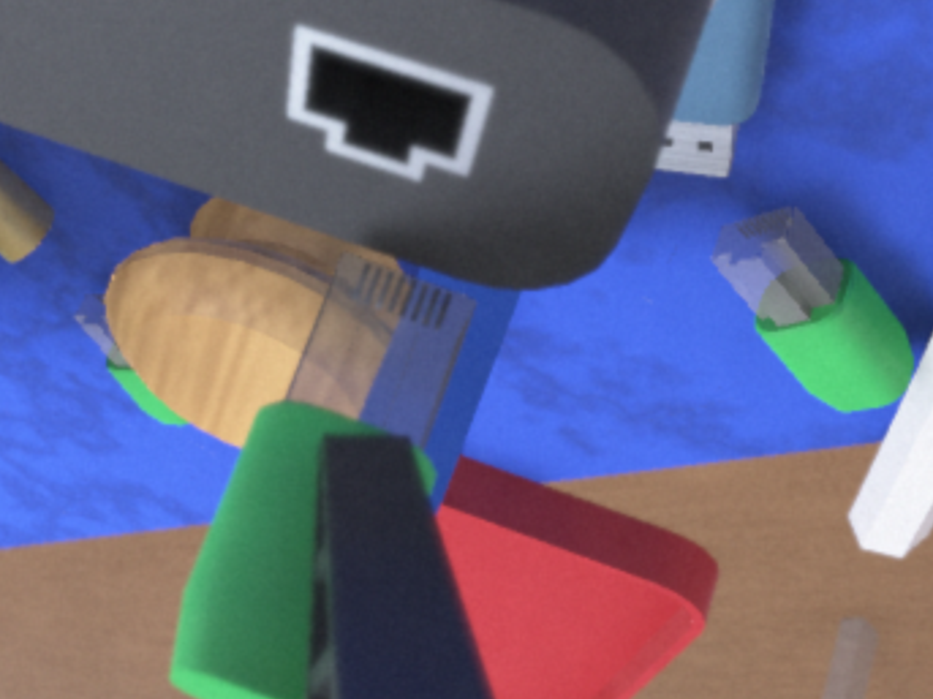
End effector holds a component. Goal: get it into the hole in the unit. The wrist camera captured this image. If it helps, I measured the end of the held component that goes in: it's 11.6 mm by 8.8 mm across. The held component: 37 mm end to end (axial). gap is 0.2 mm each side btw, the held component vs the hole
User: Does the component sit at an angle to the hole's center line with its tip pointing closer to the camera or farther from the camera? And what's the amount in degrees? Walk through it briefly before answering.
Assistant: If it were straight, the component would be seen about 56° from end-on
It's seen about 61° from end-on
Its rear end leans 61 - 56 = 5° farther from the camera, so its tip points closer to the camera
Answer: 5 degrees closer
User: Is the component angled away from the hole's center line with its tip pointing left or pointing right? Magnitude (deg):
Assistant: 2 degrees left
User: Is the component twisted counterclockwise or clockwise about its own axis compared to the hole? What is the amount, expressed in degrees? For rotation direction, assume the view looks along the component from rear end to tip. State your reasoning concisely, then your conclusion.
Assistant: Across its tip, its midline runs from x=338, y=268 to x=468, y=316
Matched to the hole, that would run from x=337, y=271 to x=469, y=313
So it's rolled about 4° clockwise
Answer: 4 degrees clockwise
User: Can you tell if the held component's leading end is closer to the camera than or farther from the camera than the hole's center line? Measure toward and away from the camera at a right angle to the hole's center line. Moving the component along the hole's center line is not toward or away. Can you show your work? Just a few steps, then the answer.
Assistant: Tip at x=403, y=292, hole at x=384, y=102
Gap along the axis ≈ 1.6 mm
Pushed straight in, it lands at x=409, y=276
Its miss has a component of 149.5 px farther from the camera
Scale that way ≈ 8.19 px/mm
Offset = 149.5 / 8.19 = 18.3 mm
Answer: farther
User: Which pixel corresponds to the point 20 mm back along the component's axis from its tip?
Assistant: x=323, y=503
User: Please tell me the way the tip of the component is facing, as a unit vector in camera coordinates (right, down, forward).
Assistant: [0.36, -0.89, 0.29]
